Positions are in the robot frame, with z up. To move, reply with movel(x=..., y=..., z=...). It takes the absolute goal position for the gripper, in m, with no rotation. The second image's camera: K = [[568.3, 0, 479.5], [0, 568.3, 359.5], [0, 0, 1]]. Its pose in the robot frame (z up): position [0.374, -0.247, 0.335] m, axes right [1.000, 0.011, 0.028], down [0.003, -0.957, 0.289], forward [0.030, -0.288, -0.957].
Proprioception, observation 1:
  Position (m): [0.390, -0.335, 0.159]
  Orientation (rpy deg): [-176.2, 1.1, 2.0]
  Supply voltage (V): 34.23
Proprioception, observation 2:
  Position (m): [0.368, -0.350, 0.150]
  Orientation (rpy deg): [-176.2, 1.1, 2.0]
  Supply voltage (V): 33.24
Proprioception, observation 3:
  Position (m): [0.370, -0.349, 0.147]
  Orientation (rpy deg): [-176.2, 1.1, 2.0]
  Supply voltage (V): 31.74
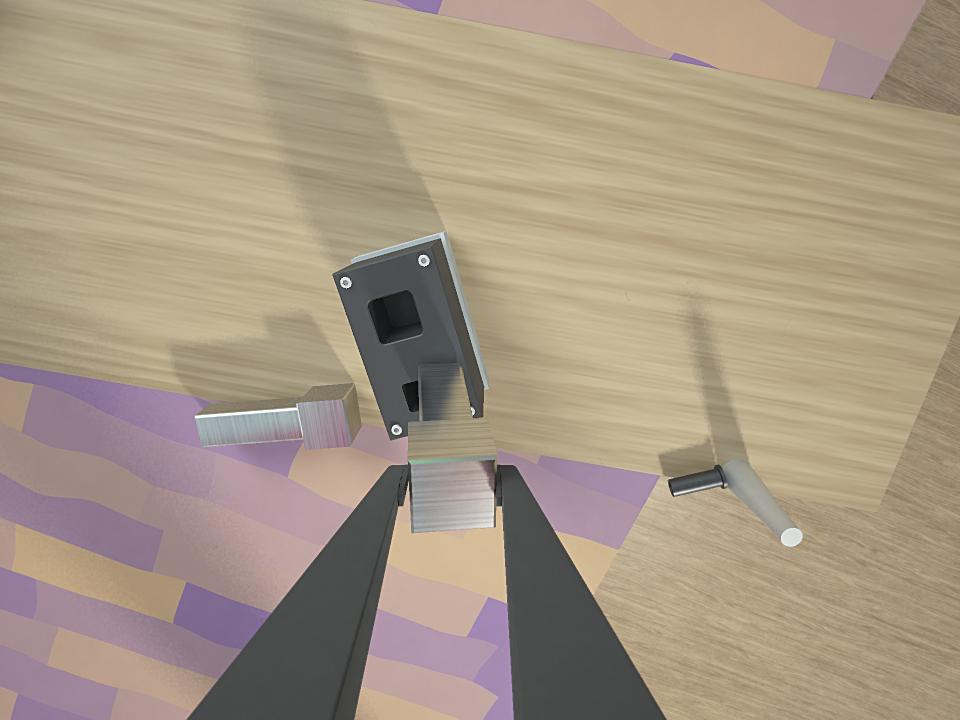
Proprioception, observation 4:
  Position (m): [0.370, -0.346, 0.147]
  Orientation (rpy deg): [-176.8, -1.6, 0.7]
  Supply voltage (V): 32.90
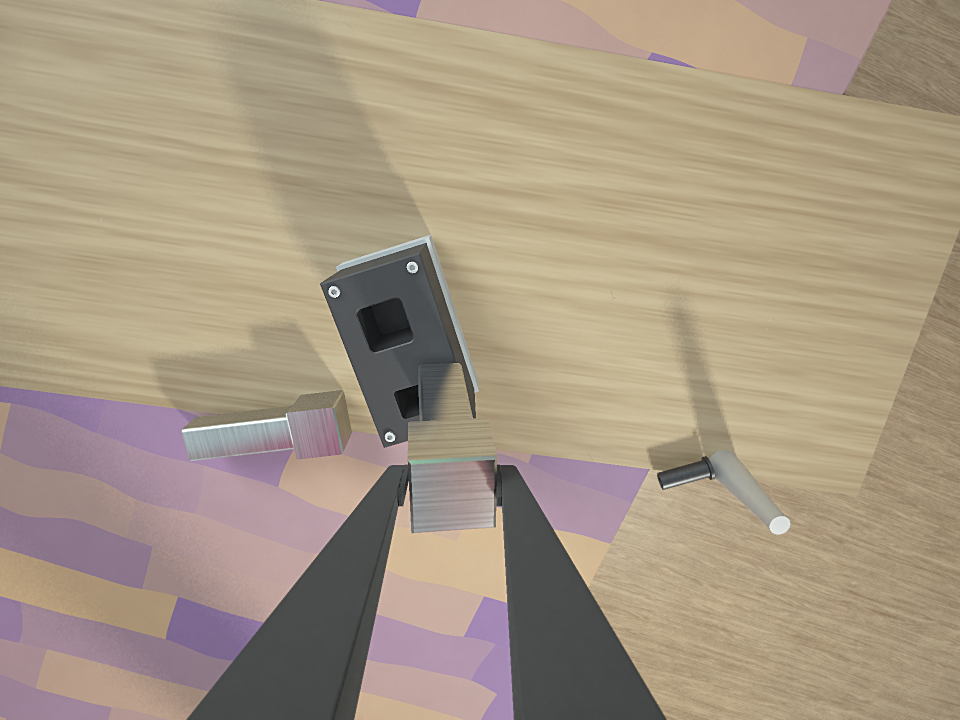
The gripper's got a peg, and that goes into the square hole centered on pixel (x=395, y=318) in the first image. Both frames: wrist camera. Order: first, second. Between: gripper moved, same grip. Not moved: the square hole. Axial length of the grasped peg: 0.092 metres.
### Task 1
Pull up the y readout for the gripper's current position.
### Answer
-0.346 m
